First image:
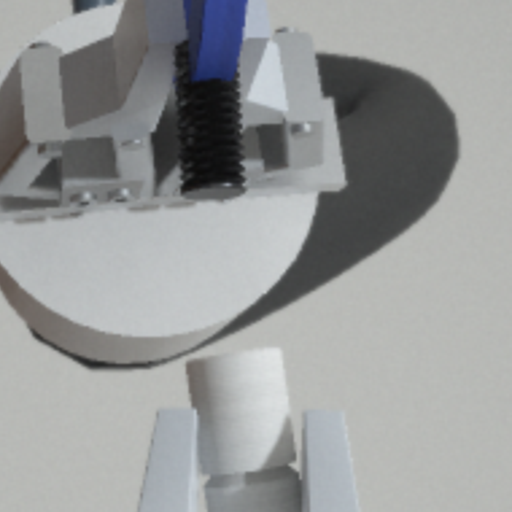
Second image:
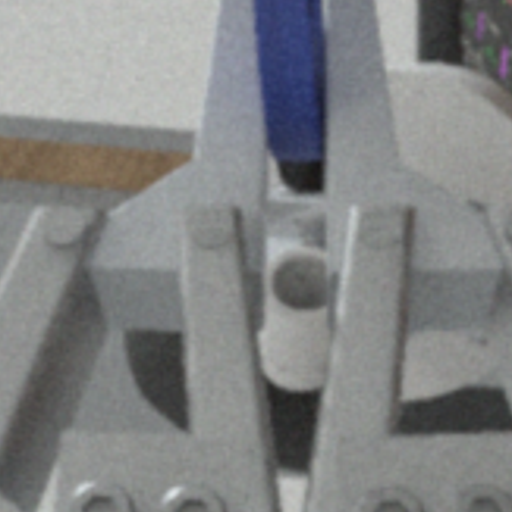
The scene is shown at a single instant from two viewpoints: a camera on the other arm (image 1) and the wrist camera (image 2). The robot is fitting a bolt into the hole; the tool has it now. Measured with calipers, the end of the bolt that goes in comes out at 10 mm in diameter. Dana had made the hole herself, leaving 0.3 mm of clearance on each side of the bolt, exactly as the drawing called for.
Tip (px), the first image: (213, 194)
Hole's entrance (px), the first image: (232, 353)
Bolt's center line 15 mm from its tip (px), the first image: (208, 96)
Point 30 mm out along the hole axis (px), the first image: (203, 157)
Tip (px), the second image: (311, 169)
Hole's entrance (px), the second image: (304, 282)
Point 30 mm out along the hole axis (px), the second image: (310, 169)
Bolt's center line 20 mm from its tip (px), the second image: (302, 78)
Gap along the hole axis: 2.3 cm
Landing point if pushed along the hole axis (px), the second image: (306, 255)
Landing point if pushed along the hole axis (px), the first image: (236, 352)

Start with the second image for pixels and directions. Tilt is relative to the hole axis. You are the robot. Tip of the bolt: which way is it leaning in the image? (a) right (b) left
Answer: a

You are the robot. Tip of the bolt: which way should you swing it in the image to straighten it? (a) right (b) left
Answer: b

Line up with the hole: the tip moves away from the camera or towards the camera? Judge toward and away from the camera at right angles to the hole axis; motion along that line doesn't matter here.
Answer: Towards

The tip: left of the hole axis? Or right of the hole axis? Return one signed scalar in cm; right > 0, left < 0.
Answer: 0.0

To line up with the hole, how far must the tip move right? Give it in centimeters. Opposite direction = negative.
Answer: 0.0

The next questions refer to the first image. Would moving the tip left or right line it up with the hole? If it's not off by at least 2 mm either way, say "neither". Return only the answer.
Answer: neither

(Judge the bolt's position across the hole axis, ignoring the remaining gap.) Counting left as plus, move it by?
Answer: 1 mm

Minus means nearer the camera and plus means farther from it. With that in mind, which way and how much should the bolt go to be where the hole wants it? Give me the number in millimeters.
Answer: +5 mm
